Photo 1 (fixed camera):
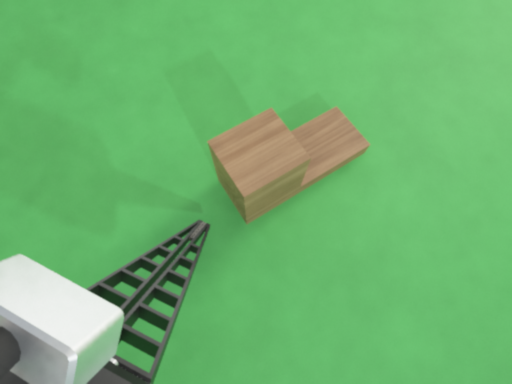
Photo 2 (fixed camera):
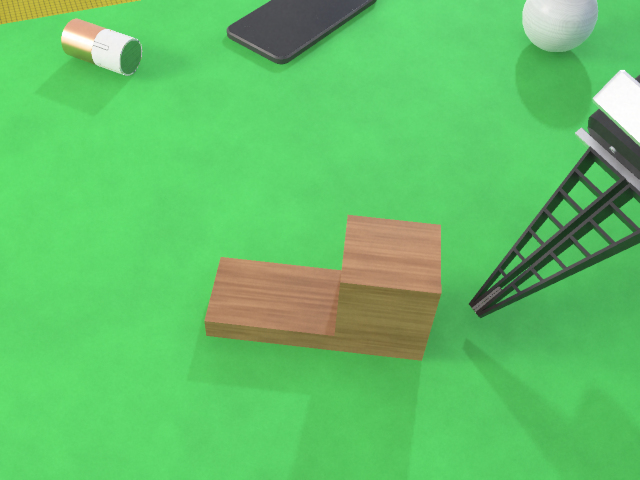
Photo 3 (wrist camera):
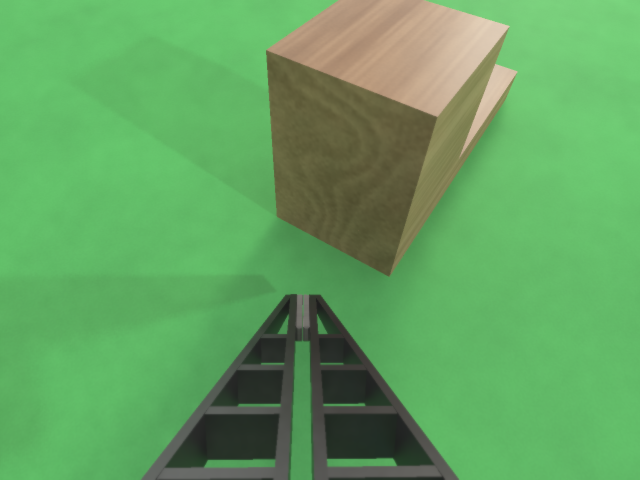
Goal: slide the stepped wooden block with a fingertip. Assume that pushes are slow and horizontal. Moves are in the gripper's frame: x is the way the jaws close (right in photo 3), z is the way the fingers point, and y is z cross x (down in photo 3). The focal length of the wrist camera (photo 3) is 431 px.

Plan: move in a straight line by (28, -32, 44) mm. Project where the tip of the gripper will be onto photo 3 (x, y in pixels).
(373, 183)

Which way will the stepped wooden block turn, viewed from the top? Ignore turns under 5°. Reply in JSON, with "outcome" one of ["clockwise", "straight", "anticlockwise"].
{"outcome": "straight"}

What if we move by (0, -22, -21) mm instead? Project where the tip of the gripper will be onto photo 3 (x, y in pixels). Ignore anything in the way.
(303, 258)
